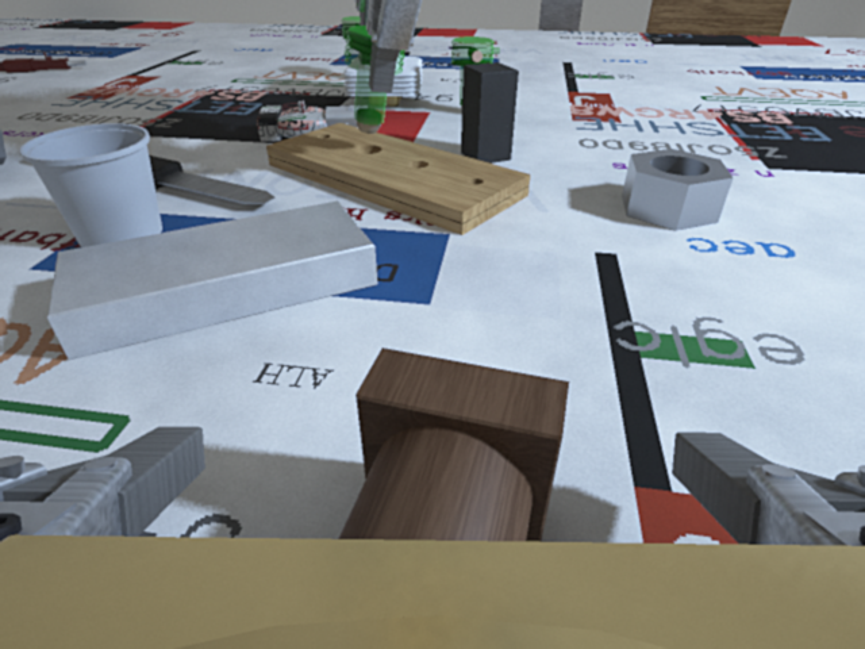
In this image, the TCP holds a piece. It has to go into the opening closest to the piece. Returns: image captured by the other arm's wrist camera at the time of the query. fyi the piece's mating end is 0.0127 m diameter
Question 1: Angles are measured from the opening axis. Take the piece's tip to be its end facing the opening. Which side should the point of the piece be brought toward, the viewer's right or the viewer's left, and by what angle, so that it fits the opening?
The viewer's right, 9.1°
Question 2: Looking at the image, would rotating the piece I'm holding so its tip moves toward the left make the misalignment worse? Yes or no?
Yes
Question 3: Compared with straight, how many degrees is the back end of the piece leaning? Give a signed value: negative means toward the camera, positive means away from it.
-5.9°
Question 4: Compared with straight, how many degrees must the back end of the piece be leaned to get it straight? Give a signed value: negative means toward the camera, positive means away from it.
+5.9°
